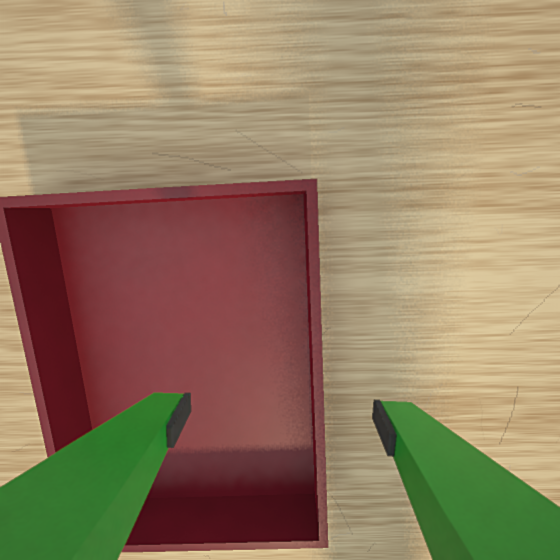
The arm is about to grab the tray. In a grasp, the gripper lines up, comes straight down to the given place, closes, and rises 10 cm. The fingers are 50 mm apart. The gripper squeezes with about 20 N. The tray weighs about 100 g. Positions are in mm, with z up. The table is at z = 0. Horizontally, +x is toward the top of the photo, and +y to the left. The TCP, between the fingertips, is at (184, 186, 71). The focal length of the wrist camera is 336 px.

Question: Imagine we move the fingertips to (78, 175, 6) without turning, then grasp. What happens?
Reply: A finger hits the tray on the way in.

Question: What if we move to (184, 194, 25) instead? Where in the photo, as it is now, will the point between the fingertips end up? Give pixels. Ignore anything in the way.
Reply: (264, 341)

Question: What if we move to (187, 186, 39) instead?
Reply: (283, 348)

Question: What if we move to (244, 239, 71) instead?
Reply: (67, 180)

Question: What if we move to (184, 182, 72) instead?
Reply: (296, 408)

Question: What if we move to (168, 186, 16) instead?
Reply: (283, 366)

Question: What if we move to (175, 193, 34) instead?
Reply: (265, 372)

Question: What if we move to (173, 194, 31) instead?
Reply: (264, 373)
